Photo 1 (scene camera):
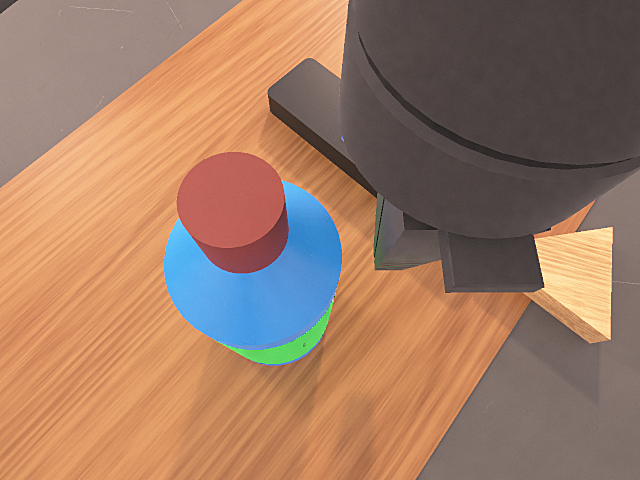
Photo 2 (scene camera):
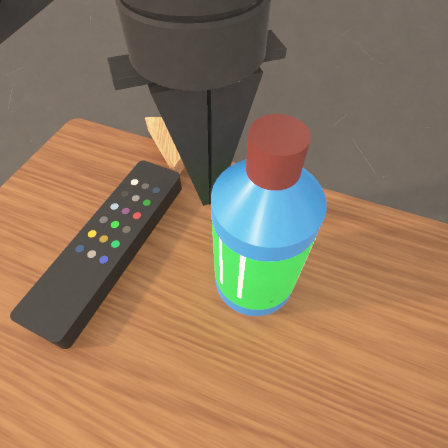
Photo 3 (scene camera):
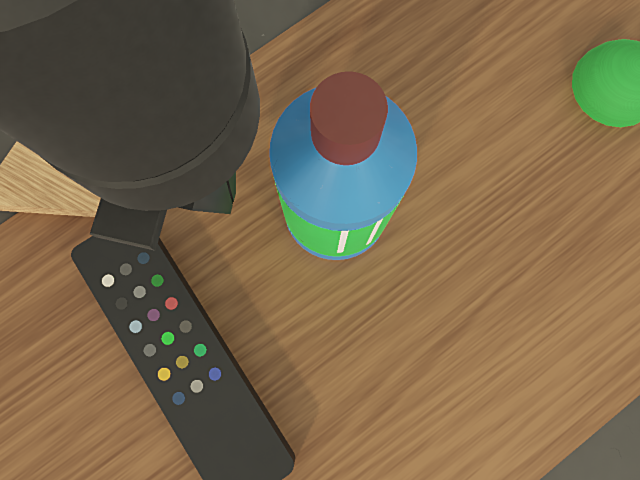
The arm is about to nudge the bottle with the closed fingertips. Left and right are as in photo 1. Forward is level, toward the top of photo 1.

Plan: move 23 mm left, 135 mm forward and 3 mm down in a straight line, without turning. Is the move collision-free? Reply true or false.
true
